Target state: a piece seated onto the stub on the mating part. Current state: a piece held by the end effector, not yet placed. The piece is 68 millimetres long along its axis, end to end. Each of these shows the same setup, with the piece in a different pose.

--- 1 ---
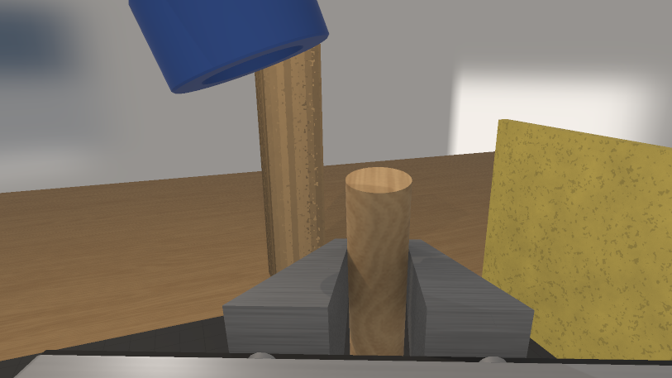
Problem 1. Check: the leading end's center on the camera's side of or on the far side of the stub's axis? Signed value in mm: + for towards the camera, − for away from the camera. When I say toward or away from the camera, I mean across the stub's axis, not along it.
21
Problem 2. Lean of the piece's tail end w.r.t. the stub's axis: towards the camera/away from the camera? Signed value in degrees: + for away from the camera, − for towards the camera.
10.9

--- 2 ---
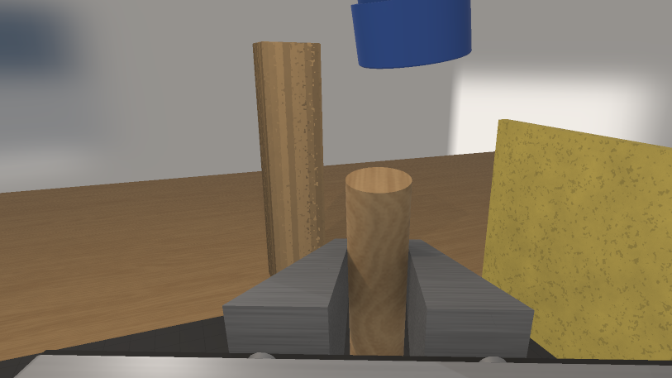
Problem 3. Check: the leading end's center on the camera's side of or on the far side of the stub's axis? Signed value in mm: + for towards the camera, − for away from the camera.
-9
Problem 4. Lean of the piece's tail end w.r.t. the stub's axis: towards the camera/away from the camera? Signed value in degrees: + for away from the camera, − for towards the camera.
0.0

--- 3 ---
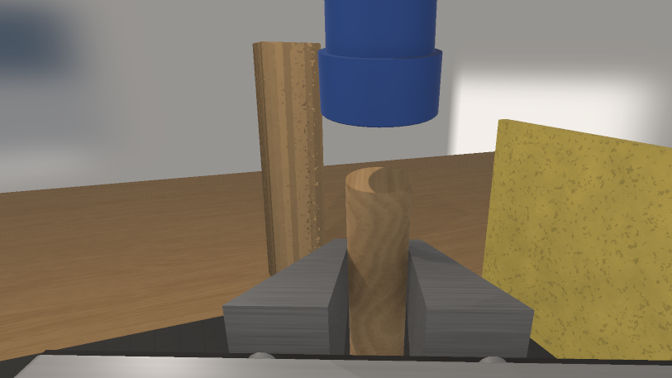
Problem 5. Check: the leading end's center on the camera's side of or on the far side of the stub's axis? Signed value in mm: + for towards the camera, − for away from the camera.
0
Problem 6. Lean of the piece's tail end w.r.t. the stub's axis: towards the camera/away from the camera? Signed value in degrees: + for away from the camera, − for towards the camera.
0.0

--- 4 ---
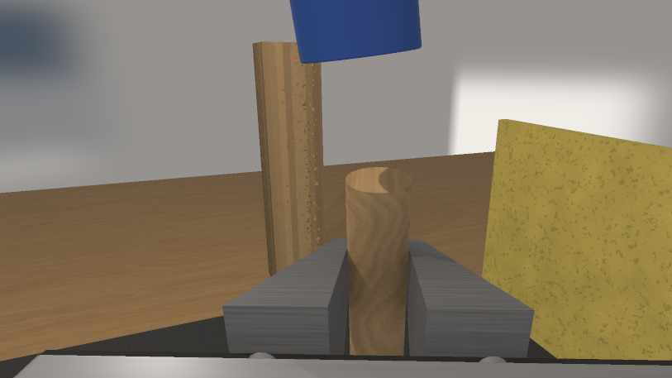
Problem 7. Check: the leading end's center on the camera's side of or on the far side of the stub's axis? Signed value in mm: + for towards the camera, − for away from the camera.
-1
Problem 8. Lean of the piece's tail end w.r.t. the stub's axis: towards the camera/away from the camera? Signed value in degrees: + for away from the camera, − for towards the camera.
5.2

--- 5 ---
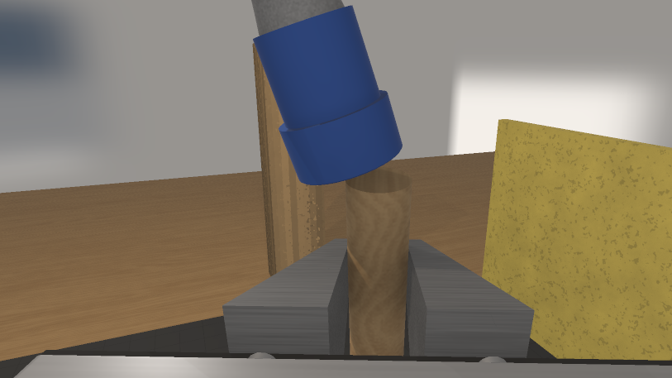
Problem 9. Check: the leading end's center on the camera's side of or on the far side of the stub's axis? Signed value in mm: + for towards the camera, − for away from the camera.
-2
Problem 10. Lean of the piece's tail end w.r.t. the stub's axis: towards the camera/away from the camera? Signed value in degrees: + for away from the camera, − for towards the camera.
2.8

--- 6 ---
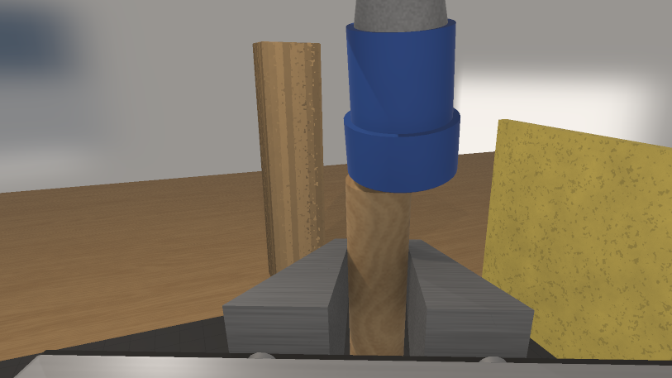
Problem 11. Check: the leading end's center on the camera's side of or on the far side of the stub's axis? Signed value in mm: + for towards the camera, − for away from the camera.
-1
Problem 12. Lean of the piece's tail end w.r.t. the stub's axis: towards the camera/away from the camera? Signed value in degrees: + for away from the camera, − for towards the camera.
-3.9

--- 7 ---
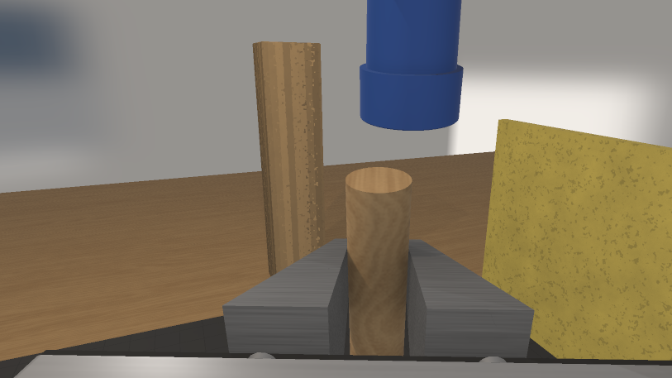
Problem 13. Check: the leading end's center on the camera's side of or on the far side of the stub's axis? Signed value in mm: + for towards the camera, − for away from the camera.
-17
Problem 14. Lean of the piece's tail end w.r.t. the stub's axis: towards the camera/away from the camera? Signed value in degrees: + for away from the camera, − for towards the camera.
0.0

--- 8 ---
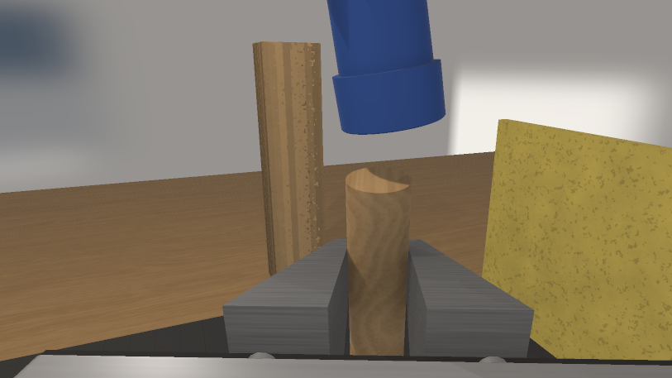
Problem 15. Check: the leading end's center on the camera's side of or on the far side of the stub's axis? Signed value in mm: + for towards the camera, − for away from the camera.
-10
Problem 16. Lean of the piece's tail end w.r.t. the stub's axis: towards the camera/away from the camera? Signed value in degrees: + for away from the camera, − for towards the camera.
4.9
